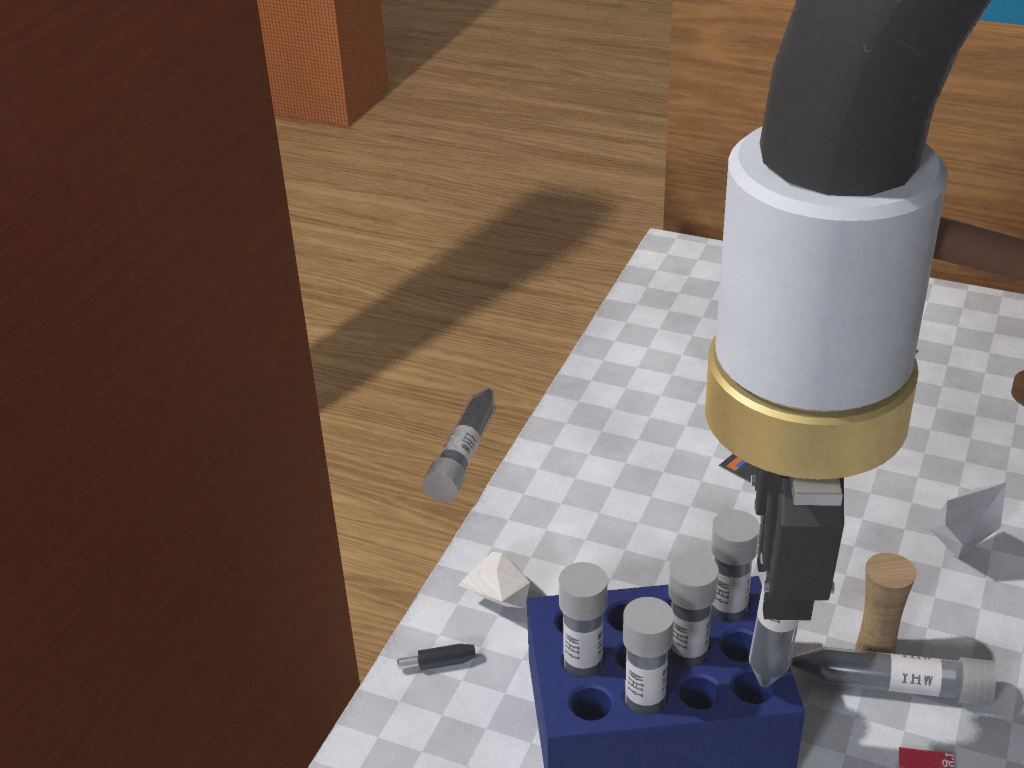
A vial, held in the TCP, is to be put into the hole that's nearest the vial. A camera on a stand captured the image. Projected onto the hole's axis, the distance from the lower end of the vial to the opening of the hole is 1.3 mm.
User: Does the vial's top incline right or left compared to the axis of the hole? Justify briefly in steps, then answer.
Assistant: Bottom at (764, 683)
30 mm back along its center line: (773, 640)
If it were straight, that would be at (770, 637)
The difference has a component of 3.6 px right
At about 2.38 px/mm, that's 3.6 / 2.38 = 1.5 mm
Its top leans asin(1.5 / 30) = 3° that way, so its bottom points left
Final answer: right
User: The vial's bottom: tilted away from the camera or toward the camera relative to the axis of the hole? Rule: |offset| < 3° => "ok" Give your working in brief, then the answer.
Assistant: If it were straight, the vial would be seen about 41° from end-on
It's seen about 39° from end-on
Its top leans 41 - 39 = 2° toward the camera, so its bottom points away from the camera
Final answer: ok
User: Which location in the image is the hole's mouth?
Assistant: (753, 685)
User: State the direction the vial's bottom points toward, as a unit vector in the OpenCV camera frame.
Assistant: [-0.01, 0.76, 0.65]
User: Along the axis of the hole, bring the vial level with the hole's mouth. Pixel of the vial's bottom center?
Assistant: (764, 685)
